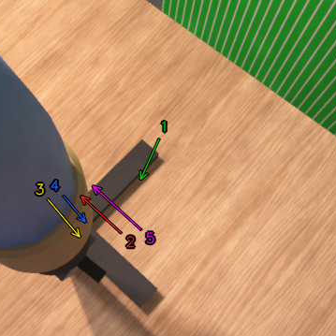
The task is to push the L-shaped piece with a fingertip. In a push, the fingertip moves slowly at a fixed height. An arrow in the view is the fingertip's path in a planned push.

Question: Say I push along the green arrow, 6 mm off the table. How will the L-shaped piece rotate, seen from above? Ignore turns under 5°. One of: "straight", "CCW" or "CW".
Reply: straight
